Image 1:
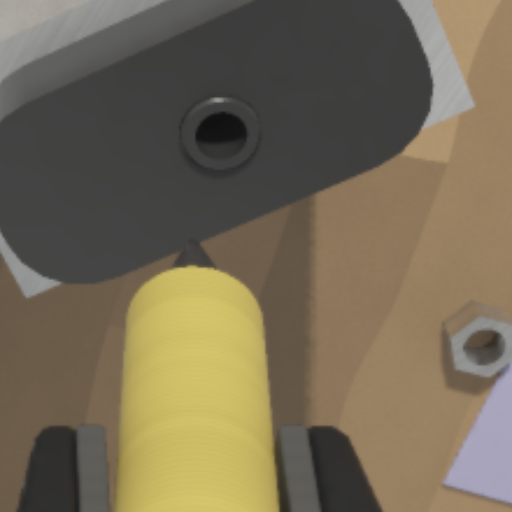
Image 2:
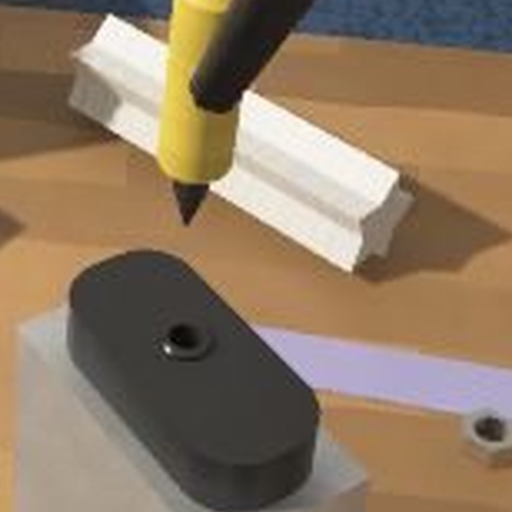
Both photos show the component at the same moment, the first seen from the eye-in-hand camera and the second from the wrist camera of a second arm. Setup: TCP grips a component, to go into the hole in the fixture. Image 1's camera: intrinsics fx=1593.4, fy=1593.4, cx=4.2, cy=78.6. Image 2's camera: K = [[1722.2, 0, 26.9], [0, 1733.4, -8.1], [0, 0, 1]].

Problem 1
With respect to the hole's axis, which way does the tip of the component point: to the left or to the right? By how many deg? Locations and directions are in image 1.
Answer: Right, 6°
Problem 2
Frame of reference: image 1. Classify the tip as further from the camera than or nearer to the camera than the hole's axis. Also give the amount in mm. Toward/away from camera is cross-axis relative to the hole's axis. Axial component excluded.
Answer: Nearer, 5 mm
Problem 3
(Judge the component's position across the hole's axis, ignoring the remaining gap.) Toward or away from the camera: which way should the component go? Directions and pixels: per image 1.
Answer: Away from the camera
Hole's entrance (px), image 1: [221, 136]
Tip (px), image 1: [193, 242]
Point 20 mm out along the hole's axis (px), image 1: [245, 215]
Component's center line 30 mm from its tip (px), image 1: [195, 424]
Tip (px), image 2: [185, 224]
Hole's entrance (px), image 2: [185, 336]
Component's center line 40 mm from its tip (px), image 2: [210, 36]
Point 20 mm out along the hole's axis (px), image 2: [193, 250]
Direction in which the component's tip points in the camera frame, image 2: [-0.03, 0.77, 0.64]
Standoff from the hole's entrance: 32 mm
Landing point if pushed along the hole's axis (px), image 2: [173, 366]
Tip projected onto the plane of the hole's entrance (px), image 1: [162, 110]
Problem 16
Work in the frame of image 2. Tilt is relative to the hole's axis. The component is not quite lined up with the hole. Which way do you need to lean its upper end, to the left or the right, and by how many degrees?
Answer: To the left, 2°
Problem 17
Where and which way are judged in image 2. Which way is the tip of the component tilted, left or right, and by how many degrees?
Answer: Left, 2 degrees
